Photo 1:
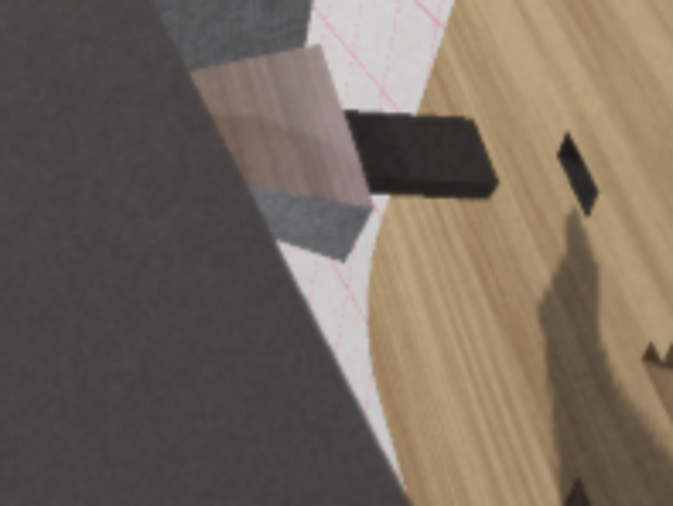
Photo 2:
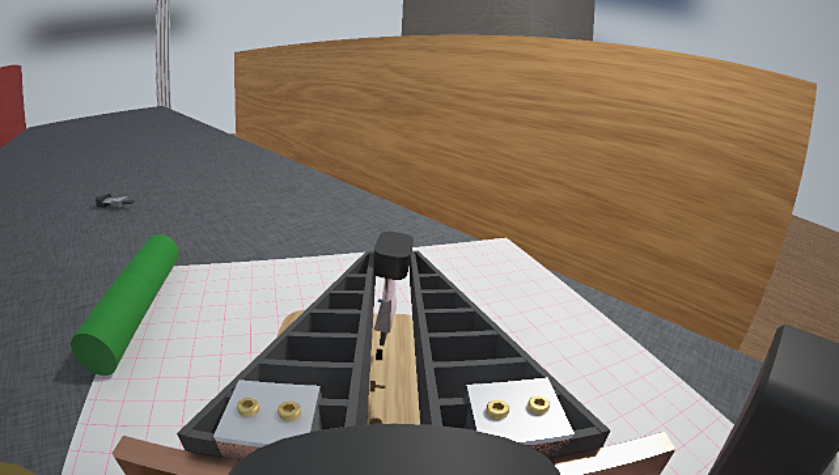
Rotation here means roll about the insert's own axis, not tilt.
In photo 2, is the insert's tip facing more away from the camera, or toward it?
away

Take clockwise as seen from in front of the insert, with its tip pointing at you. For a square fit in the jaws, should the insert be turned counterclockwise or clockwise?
clockwise

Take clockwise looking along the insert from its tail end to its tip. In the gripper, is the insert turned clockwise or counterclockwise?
clockwise

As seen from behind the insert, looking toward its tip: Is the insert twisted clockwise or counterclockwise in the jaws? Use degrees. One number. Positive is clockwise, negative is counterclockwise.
10
